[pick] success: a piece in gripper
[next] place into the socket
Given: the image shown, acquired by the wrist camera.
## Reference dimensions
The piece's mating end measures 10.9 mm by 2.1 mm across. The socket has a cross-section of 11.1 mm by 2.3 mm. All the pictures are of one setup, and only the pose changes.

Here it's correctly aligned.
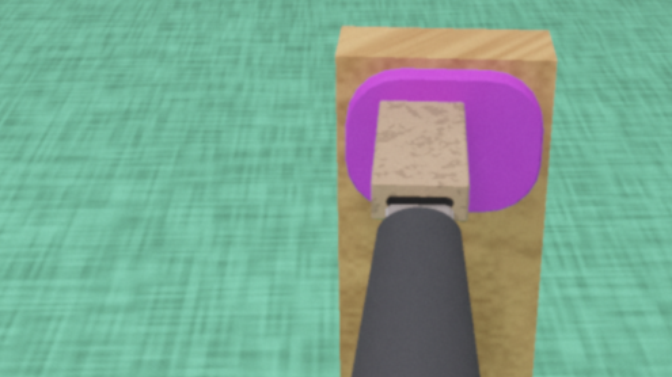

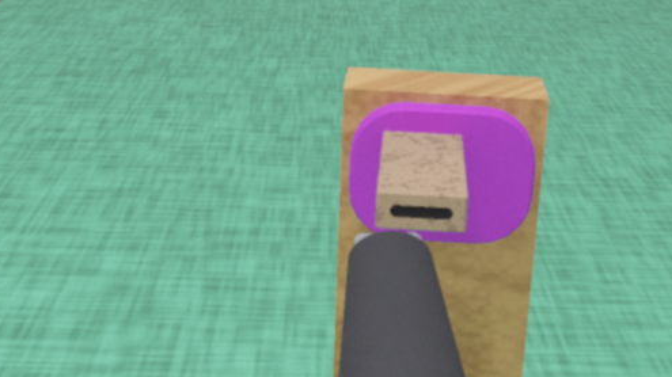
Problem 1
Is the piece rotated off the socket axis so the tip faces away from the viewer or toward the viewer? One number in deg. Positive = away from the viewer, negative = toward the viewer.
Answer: -1.3
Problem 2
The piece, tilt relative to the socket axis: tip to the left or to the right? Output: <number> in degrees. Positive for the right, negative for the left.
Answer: -4.3
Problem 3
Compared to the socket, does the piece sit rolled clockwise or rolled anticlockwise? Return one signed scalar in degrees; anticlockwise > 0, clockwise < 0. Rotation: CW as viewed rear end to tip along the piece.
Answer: 2.0
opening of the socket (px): (421, 212)

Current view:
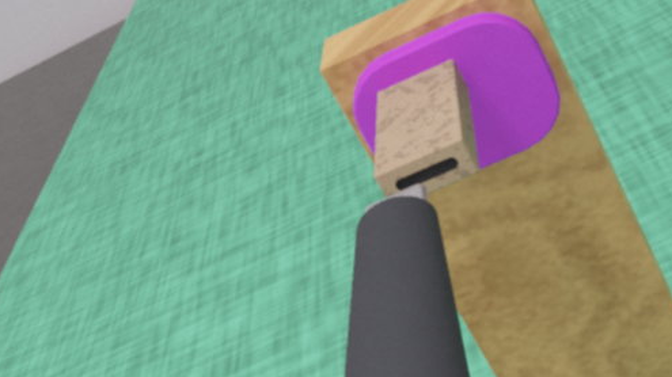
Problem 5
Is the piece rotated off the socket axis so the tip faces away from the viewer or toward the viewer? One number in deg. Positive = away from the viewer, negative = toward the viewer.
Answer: -1.2
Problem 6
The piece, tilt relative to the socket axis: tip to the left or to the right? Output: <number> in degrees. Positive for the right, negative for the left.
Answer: -1.8
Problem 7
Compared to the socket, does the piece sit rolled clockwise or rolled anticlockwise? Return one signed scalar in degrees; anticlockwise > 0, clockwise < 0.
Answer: 0.4
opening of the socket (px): (426, 174)

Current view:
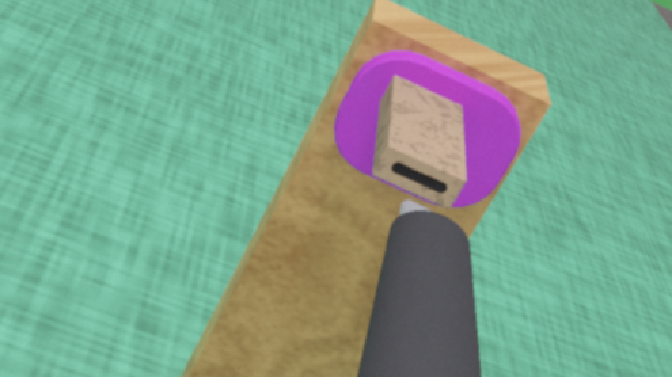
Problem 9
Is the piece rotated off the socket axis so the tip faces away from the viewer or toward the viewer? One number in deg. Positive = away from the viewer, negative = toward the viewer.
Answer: 1.2
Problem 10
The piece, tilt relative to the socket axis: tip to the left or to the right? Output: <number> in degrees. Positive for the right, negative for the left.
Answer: 1.7
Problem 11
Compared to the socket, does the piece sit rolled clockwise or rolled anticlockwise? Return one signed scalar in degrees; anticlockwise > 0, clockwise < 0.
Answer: -1.8
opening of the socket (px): (419, 177)

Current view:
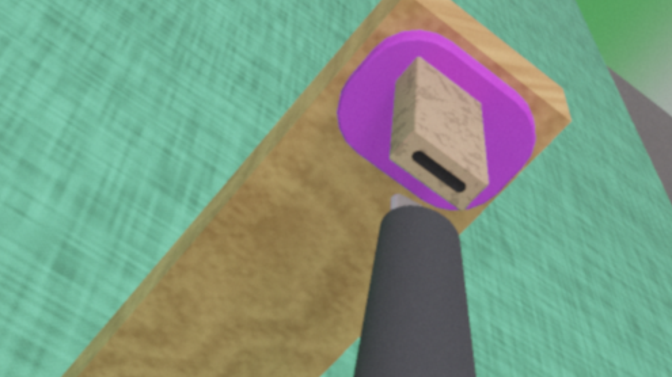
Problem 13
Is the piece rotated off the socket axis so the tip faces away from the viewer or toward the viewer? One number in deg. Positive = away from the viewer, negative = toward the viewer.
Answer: 0.1
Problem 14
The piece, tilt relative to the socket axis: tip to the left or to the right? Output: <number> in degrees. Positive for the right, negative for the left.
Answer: 0.1
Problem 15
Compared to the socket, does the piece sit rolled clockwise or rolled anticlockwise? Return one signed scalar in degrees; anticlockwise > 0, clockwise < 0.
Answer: 8.6
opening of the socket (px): (439, 171)

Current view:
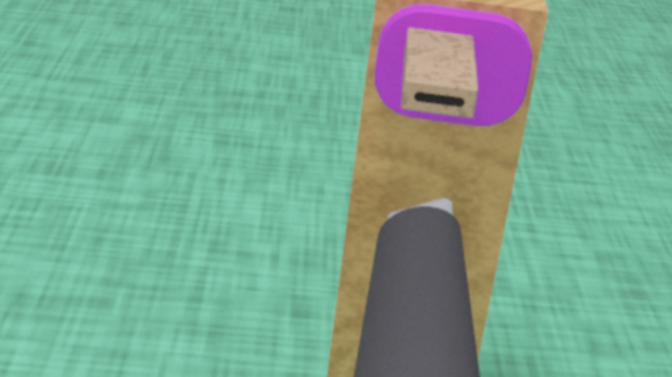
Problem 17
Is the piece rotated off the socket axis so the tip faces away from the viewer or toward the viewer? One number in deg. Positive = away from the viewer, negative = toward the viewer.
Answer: 0.0
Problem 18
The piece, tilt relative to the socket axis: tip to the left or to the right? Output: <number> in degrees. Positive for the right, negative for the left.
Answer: 0.0
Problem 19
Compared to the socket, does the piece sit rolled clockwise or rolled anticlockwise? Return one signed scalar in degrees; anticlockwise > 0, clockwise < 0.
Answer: 26.1
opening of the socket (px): (439, 99)

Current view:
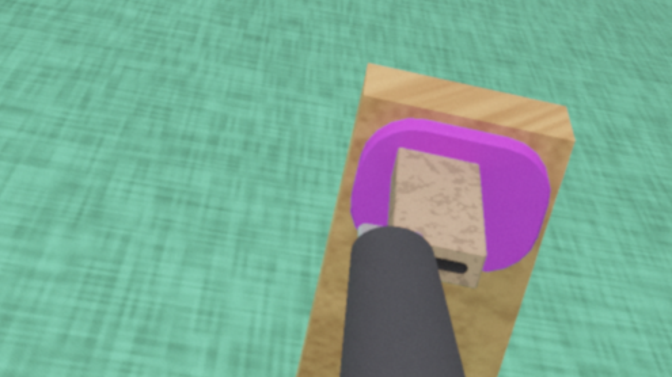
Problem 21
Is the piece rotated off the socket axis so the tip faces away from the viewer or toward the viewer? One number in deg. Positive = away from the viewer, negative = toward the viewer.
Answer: 4.5
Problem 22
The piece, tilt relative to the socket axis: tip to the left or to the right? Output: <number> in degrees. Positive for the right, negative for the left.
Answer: -4.1
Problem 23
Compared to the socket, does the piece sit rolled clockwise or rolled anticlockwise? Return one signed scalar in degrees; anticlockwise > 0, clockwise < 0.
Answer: 2.0
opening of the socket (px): (435, 262)

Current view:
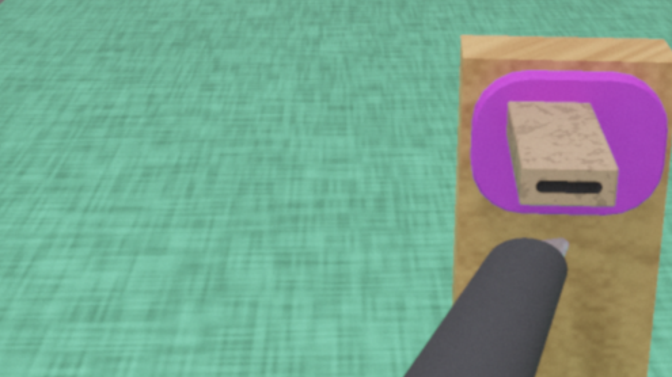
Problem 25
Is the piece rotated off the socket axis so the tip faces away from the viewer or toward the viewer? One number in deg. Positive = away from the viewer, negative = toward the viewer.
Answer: 5.4
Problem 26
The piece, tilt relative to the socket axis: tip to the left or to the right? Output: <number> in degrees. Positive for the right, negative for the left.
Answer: 16.8
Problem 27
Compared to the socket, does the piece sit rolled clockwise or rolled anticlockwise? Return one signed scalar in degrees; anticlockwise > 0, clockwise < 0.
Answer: 17.2
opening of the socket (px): (569, 187)
